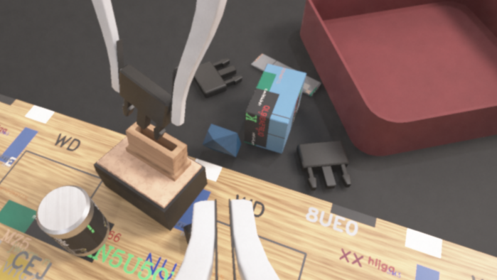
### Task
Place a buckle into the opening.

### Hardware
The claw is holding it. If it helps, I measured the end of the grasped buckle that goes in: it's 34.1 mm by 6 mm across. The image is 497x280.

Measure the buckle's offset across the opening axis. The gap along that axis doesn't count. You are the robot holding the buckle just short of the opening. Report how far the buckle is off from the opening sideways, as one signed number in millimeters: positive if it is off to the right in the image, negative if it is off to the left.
-7 mm

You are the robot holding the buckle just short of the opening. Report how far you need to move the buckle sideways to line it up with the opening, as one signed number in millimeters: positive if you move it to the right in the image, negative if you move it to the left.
+7 mm

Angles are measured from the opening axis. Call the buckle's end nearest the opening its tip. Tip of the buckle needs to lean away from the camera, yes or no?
No

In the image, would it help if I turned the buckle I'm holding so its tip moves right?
Yes
